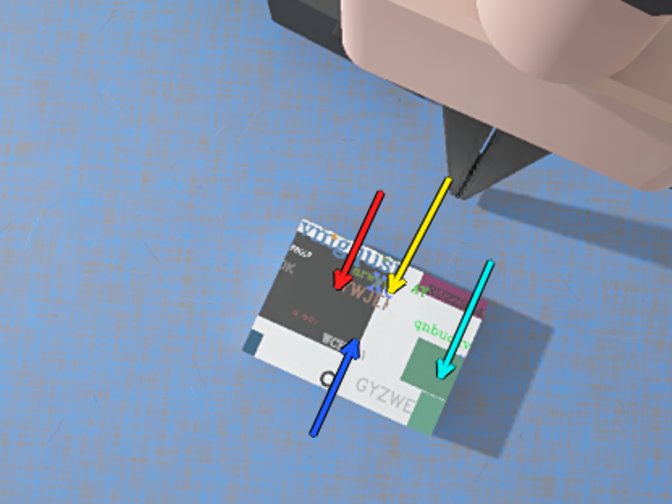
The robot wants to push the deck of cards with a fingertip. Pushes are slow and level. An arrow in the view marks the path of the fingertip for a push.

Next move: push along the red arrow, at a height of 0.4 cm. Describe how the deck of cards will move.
It slides, and turns counterclockwise by about 15° (seen from above).
